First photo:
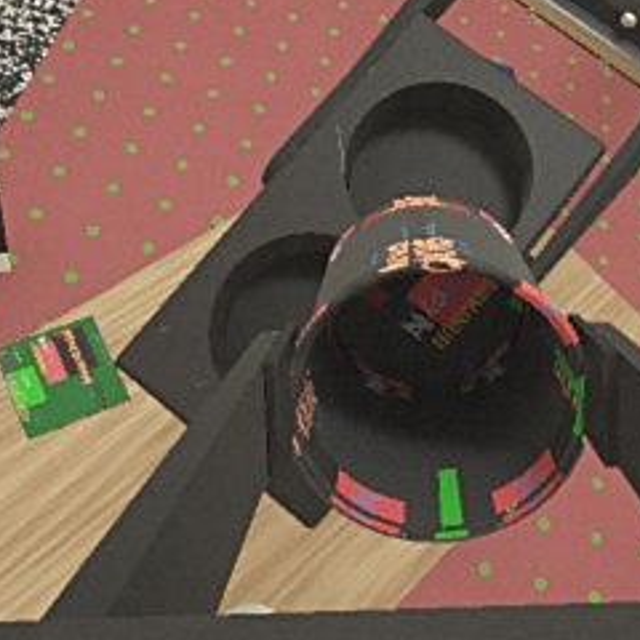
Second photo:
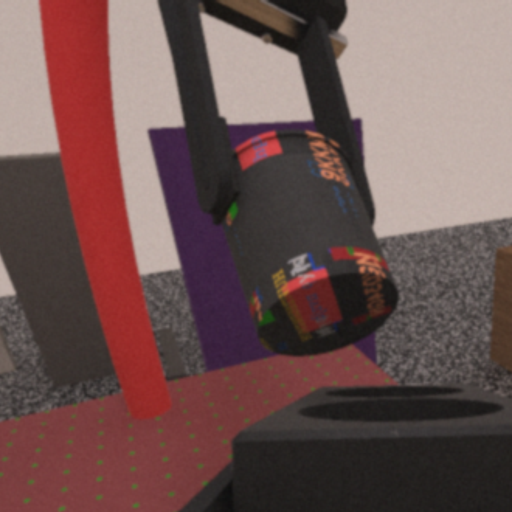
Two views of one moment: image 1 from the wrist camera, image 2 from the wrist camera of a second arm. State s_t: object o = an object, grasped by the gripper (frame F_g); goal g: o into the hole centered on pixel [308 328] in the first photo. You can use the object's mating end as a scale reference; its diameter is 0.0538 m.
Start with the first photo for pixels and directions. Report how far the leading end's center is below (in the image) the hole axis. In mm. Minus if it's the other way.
-5

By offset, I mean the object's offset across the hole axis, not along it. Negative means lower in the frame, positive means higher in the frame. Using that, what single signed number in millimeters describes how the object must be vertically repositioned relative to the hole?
-5 mm

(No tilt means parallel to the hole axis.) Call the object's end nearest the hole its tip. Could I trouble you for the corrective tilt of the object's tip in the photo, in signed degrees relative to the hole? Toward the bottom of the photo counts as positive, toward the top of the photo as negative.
+30°

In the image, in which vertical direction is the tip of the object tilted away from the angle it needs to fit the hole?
Up

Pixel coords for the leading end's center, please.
(425, 295)

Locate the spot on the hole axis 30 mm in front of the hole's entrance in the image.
(297, 313)

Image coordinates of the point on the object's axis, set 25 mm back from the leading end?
(429, 331)

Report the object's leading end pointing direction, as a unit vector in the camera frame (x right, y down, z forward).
[-0.01, -0.28, 0.96]

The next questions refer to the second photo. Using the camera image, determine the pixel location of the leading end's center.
(330, 319)

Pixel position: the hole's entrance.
(394, 391)

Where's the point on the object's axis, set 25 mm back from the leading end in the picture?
(311, 265)

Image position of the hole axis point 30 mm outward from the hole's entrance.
(392, 319)

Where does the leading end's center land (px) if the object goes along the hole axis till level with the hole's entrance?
(332, 397)

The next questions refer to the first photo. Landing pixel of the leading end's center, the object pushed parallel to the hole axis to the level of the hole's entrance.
(421, 312)
